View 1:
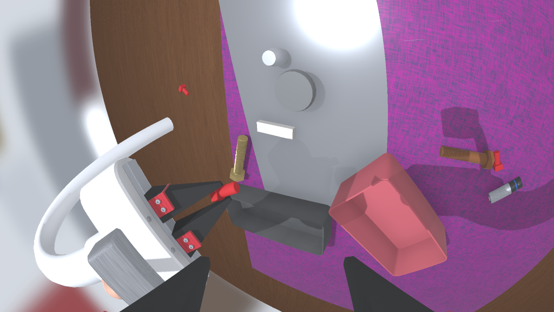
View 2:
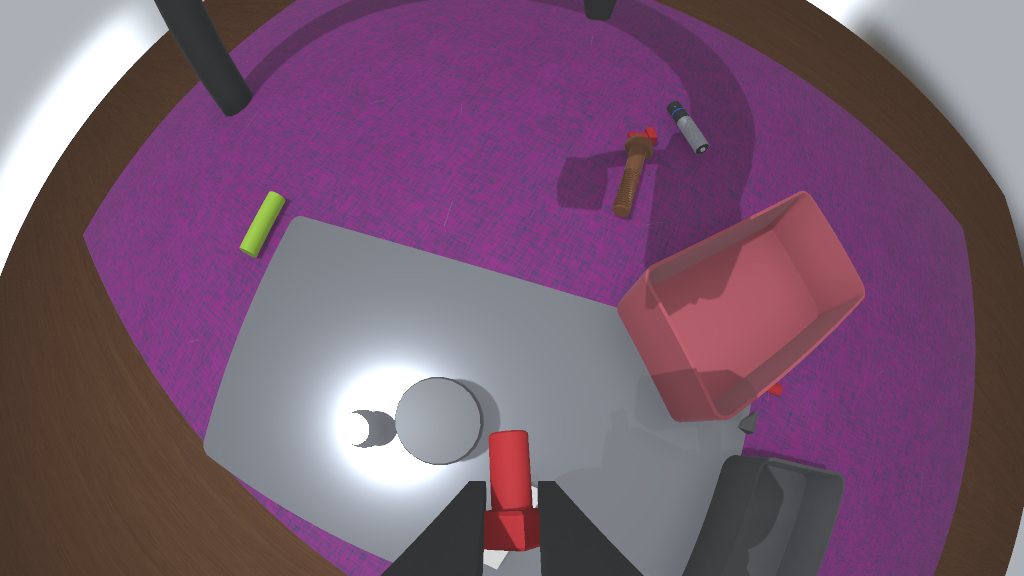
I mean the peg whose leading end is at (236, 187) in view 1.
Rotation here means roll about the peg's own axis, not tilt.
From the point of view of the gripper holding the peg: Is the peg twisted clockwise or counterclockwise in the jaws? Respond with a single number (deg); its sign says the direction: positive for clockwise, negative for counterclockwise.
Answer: -32
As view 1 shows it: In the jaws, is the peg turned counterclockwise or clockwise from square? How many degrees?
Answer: Clockwise, 32 deg
